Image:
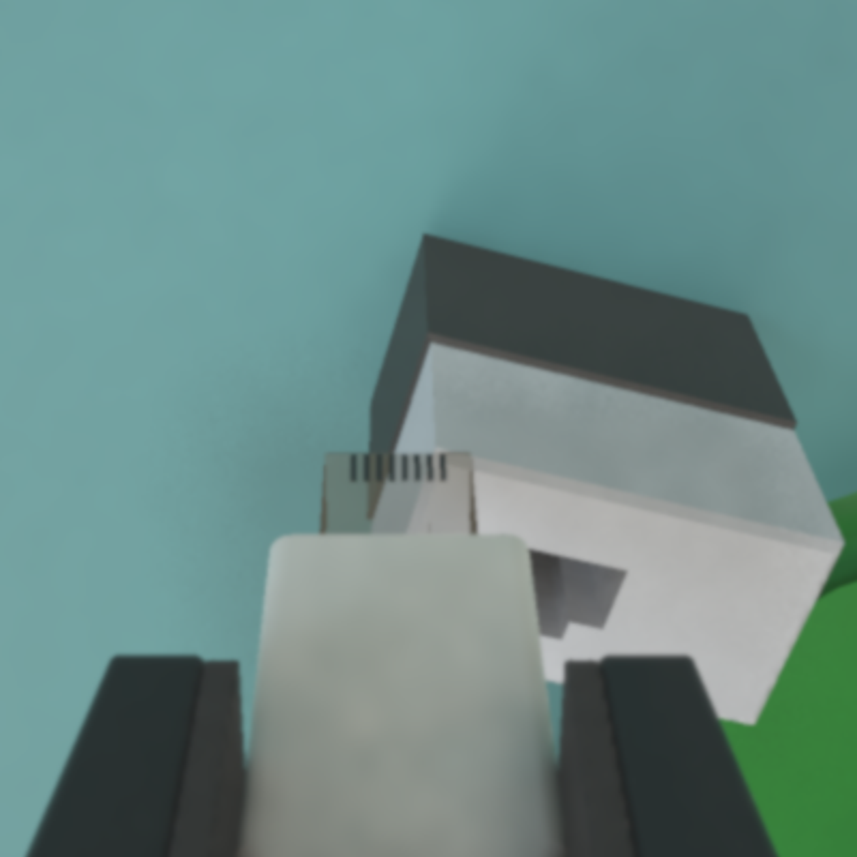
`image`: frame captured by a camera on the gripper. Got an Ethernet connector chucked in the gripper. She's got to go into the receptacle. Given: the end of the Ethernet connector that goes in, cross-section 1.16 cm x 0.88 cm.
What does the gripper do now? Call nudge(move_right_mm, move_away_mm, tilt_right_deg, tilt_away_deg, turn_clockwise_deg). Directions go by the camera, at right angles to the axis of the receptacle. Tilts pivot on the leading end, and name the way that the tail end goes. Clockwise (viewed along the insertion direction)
nudge(12.5, 19.4, 0, -2, 16)
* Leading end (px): (398, 484)
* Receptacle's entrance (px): (553, 586)
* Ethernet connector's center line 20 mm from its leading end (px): (399, 660)
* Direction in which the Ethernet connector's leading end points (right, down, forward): [-0.01, -0.45, 0.89]
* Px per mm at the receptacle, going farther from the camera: 8.7
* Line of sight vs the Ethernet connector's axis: 36 degrees
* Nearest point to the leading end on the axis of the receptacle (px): (564, 661)
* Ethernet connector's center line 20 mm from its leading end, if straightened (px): (398, 654)
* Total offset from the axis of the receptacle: 23.1 mm
